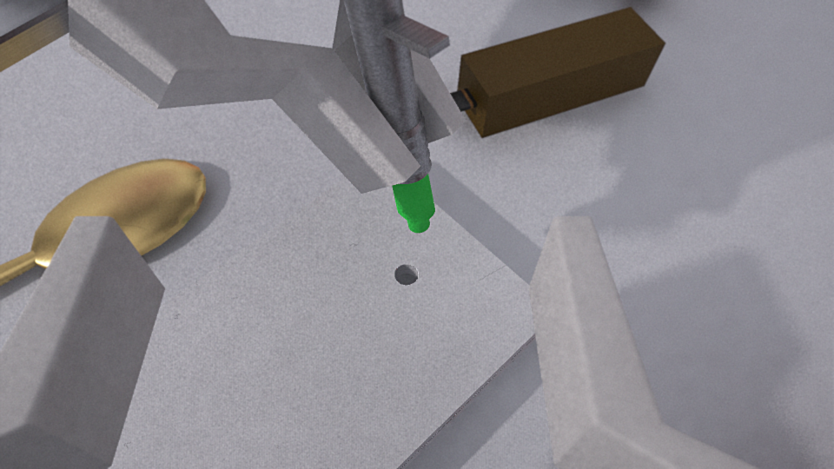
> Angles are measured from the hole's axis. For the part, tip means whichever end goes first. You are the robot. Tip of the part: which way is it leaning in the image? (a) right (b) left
a
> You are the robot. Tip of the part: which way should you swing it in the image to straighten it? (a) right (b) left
b
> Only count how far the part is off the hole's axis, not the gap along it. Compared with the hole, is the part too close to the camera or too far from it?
Too far
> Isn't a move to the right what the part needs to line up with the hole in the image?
No
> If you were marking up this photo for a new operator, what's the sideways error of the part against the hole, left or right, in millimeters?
Right, 2 mm
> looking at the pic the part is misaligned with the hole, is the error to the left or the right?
to the right
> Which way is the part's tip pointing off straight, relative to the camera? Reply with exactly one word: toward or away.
toward
